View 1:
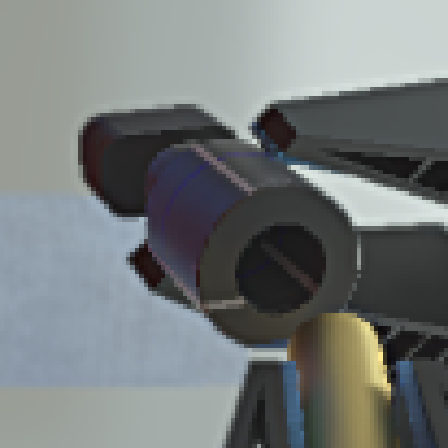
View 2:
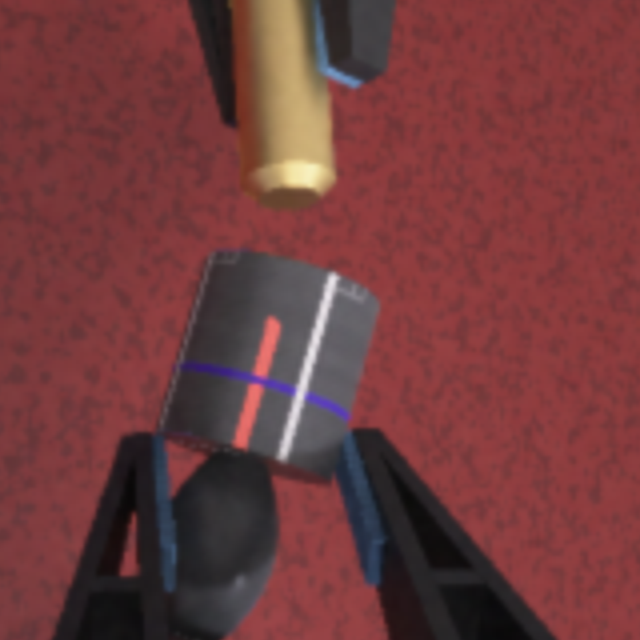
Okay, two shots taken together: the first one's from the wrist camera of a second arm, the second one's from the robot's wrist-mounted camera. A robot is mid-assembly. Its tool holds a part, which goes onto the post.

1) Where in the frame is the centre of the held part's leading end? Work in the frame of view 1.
(281, 269)
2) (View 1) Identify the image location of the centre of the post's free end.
(332, 343)
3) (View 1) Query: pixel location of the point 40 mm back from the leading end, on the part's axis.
(159, 160)
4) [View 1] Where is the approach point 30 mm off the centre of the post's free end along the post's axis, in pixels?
(309, 202)
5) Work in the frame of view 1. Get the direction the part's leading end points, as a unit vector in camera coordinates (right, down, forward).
[0.31, 0.31, -0.90]
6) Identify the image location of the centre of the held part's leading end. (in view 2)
(292, 280)
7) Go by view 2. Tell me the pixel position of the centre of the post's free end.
(289, 198)
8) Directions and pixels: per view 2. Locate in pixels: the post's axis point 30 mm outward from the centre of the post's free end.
(311, 523)
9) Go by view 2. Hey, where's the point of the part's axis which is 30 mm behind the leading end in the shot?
(204, 589)
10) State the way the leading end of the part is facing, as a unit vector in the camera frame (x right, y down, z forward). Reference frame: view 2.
[0.29, -0.94, 0.17]
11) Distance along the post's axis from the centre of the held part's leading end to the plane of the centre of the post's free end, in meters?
0.0055 m
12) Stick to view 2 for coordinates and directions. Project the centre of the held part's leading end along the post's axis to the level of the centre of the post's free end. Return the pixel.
(289, 227)
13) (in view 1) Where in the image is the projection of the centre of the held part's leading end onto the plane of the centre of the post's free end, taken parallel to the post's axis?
(284, 298)
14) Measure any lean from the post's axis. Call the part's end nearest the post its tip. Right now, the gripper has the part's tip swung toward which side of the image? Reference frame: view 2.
Right
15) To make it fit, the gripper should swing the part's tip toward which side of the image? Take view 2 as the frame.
Left
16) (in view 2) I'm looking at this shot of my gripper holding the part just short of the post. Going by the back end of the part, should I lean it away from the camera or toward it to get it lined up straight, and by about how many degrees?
Toward the camera, 6°
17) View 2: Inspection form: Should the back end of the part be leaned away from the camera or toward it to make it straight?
The back end should be leaned 6° toward the camera.
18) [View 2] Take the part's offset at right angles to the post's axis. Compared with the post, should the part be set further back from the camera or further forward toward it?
Further forward
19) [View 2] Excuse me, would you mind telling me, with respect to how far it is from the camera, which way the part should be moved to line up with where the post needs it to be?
Nearer the camera
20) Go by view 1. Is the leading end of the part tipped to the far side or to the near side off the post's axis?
Near side
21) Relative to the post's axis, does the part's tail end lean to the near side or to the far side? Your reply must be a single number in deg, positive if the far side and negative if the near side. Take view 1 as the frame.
+6
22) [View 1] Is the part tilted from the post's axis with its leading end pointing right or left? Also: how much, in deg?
Right, 19°
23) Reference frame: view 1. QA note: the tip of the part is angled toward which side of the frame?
Right
